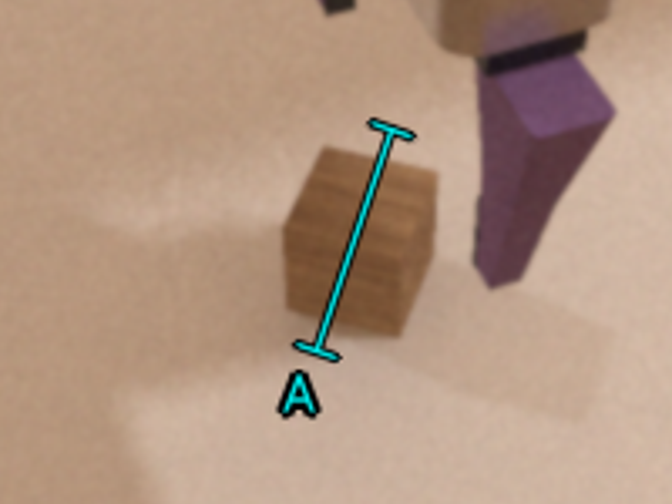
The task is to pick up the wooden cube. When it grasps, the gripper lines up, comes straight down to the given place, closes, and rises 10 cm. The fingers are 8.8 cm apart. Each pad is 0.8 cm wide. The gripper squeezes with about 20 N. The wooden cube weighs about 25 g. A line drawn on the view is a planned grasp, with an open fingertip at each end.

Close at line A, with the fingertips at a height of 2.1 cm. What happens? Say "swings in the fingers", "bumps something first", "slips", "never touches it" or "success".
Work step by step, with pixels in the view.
Open fingertips: [316, 351] and [391, 129]
Way in: clear.
The fingers overlap it by 1.4 cm from their tips.
Width at the pads: 3.4 cm
Once gripped, the pads press on it about 5° from head-on.
Weight: about 25 g
Center of mass: [361, 241], 0.2 cm horizontally from the middle of where it's gripped
The pads can hold that.
Answer: success
